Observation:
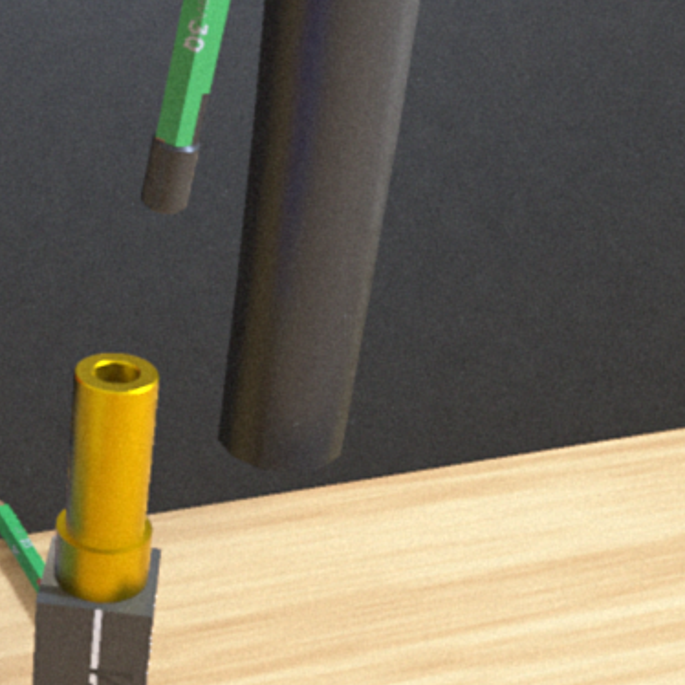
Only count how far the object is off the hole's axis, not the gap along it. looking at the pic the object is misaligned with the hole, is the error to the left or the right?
to the right
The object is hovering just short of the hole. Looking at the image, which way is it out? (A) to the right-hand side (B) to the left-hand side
A
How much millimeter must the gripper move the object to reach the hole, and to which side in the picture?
6.6 mm to the left
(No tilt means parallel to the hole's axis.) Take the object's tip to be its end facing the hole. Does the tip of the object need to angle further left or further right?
Further right
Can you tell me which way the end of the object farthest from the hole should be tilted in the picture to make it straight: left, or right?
Left
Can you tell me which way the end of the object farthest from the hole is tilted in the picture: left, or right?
Right
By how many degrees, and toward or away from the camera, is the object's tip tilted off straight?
5 degrees, away from the camera.
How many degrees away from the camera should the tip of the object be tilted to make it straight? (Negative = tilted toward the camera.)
-5°
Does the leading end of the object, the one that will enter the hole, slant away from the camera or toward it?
away
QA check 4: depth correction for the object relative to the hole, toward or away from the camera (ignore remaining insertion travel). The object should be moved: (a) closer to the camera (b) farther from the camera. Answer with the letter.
a
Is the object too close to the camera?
No.
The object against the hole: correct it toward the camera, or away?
toward the camera
